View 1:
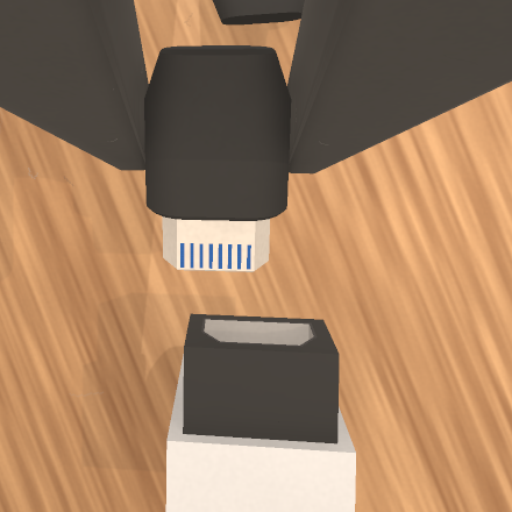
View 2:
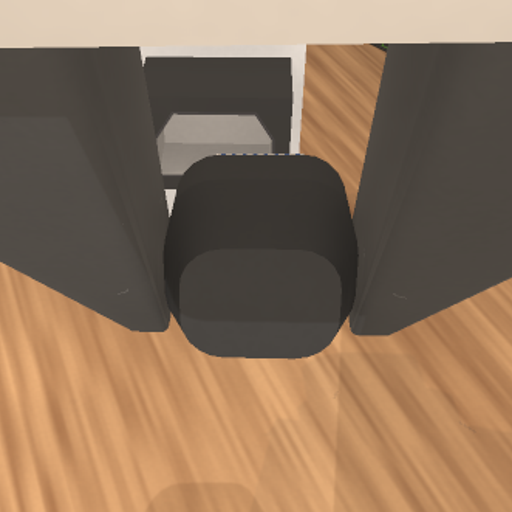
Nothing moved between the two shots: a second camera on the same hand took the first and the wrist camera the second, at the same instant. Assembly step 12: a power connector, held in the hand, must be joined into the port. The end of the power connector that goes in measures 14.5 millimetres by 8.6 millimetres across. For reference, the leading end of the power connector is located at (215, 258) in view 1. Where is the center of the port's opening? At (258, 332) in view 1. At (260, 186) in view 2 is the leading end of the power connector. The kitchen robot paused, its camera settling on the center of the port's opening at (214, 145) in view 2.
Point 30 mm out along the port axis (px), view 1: (261, 117)
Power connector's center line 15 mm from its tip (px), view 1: (216, 154)
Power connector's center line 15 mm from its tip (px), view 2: (259, 240)
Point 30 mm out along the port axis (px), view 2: (200, 295)
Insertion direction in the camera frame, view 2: [0.07, -0.64, 0.76]
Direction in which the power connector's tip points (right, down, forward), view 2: [0.08, -0.47, 0.88]
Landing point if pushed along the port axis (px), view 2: (260, 142)
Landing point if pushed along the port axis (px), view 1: (214, 331)
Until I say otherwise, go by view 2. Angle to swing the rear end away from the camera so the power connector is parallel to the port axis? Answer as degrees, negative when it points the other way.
12
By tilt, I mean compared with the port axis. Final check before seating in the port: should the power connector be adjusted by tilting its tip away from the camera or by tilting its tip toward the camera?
It should be adjusted by tilting its tip 12° toward the camera.
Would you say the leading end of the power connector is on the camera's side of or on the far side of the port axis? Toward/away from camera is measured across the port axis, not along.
Camera's side
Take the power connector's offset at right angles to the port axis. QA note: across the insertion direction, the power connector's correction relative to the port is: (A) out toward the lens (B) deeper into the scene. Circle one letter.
B
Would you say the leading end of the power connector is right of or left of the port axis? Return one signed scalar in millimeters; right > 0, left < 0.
6.0
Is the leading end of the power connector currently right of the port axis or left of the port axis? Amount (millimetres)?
6.0 mm right
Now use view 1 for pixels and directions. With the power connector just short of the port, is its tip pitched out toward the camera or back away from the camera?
Back away from the camera
